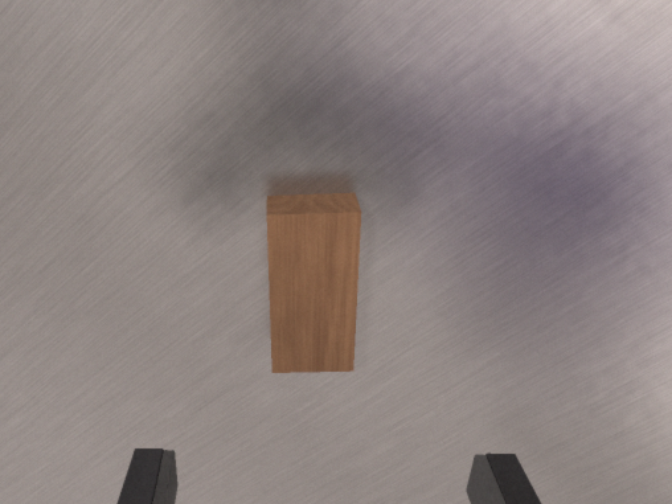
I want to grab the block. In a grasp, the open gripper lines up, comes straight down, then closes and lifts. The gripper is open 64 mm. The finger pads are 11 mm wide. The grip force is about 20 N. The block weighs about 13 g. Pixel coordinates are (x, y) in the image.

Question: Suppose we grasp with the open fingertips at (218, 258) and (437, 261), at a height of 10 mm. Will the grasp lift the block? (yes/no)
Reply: yes
